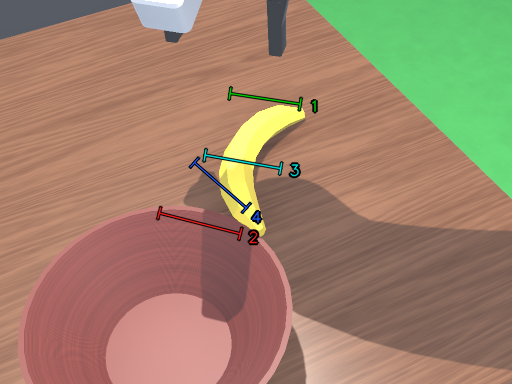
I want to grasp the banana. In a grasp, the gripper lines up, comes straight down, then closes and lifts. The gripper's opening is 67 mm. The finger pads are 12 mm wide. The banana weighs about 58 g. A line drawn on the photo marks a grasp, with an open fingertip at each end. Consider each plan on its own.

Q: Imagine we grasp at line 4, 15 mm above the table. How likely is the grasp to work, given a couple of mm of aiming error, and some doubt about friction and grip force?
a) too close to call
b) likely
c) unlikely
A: c

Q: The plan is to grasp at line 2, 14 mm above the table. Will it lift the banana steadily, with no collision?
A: No.

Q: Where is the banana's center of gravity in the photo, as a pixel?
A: [250, 156]

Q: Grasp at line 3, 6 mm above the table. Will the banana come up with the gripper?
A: Yes.
